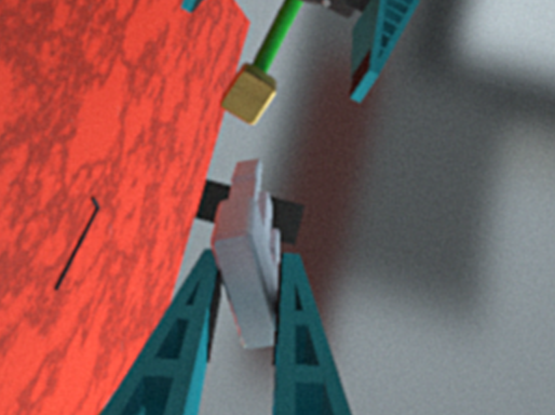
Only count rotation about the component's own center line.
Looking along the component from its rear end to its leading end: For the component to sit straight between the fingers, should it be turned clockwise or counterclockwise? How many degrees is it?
Clockwise, 16 degrees

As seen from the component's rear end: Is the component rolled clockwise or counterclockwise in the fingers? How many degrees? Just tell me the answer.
Counterclockwise, 16 degrees

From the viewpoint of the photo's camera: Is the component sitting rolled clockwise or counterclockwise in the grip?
Counterclockwise

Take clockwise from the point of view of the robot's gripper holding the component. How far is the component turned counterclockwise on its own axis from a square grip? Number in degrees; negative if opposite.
16
